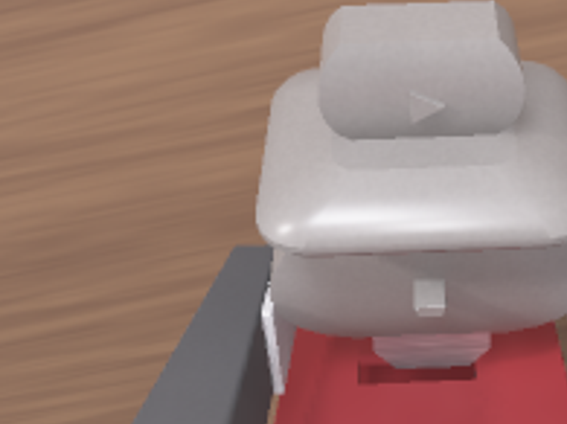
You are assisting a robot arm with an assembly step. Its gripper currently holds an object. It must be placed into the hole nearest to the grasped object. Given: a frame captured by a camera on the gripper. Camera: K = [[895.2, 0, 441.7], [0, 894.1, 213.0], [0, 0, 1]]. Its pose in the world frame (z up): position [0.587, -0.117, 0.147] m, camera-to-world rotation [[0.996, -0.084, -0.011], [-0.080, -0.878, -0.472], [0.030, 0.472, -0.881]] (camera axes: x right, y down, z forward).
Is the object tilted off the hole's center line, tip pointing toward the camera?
No
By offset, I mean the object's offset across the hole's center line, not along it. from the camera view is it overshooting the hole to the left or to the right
to the right
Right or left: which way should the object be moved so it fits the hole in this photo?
left
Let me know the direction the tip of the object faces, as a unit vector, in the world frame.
[-0.05, -0.95, -0.31]
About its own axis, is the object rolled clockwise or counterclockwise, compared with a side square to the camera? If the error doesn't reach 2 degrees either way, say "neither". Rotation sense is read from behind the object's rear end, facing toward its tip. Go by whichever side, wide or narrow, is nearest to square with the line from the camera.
neither
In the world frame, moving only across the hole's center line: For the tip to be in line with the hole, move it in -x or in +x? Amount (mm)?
-x, 2.5 mm
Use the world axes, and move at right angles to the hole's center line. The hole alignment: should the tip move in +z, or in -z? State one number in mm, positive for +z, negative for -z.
0.9
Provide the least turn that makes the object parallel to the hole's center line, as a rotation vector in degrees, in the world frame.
[-18, 1, 0]
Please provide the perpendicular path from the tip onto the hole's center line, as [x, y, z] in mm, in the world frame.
[-2.5, 0.1, 0.9]
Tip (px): (432, 356)
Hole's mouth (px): (416, 367)
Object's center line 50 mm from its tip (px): (422, 107)
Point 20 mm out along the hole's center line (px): (410, 256)
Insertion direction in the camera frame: [0.03, 0.88, 0.47]
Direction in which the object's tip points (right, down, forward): [0.02, 0.69, 0.72]
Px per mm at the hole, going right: 6.5
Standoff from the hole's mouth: 1.2 mm
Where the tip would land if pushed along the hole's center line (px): (432, 363)
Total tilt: 18 degrees
